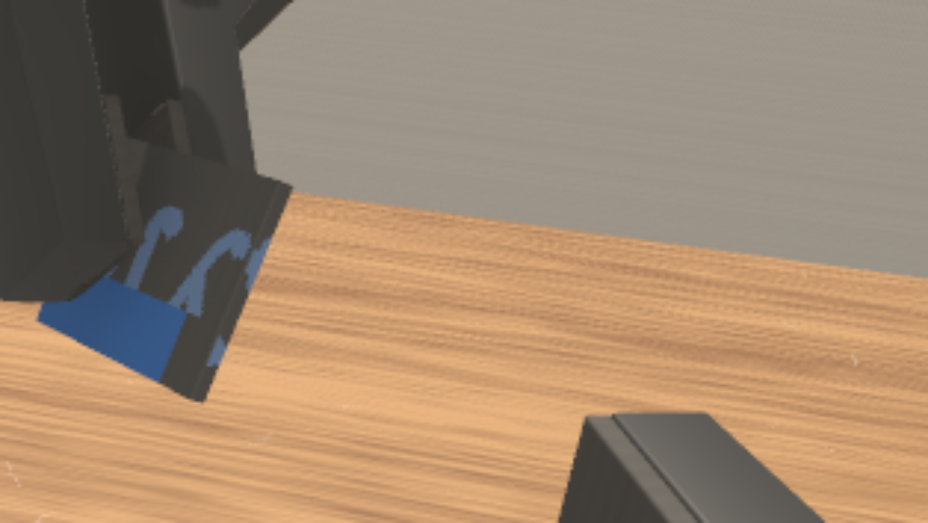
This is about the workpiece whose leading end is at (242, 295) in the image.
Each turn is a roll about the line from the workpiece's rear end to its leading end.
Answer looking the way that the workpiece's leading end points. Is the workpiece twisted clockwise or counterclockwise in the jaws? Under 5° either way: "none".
Counterclockwise
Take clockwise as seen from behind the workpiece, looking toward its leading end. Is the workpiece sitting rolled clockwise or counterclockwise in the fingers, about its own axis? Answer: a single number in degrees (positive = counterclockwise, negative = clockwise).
15.7
